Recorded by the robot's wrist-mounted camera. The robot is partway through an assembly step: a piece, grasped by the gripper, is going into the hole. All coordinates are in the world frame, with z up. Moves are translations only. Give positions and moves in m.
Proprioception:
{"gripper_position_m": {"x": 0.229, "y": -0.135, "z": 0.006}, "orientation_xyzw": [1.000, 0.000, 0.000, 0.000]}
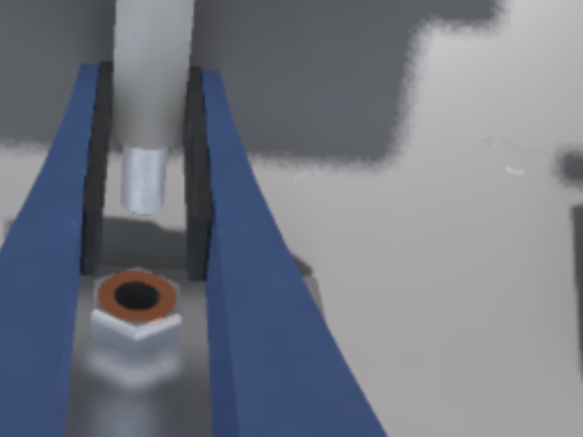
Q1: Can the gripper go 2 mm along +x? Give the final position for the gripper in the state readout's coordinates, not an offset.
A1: {"x": 0.231, "y": -0.135, "z": 0.006}
